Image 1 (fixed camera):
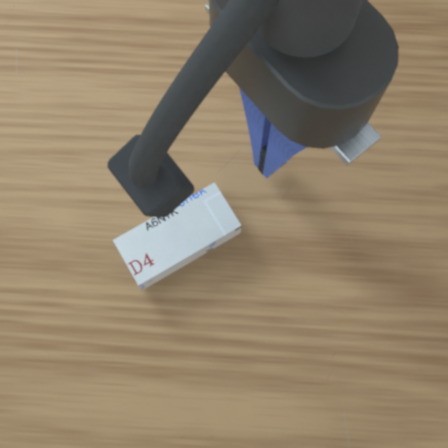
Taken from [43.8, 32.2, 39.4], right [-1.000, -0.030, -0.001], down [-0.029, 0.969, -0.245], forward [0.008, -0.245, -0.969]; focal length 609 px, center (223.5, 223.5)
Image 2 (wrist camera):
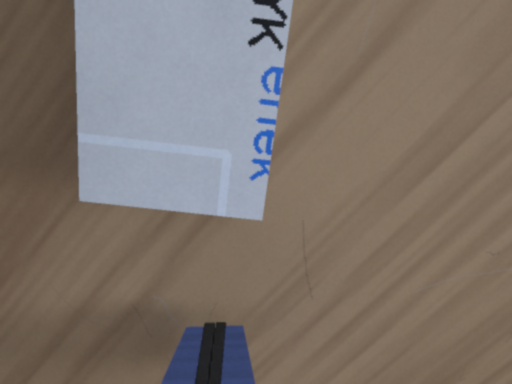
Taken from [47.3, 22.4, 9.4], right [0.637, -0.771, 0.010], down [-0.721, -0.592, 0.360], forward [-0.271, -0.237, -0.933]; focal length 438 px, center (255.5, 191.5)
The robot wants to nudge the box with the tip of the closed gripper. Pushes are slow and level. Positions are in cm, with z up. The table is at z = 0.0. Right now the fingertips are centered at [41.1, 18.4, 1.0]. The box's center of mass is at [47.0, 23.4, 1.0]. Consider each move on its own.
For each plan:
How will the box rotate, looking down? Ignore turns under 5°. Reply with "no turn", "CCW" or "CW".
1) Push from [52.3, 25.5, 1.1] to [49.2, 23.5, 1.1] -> CW
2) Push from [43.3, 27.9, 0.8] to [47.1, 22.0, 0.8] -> CCW
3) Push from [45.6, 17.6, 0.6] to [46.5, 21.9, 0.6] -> CW
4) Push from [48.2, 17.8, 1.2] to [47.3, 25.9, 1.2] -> CCW
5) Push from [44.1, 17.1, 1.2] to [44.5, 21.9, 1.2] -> CW
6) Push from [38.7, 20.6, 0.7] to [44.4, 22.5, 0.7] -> no turn
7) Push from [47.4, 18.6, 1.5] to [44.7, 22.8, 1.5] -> CW
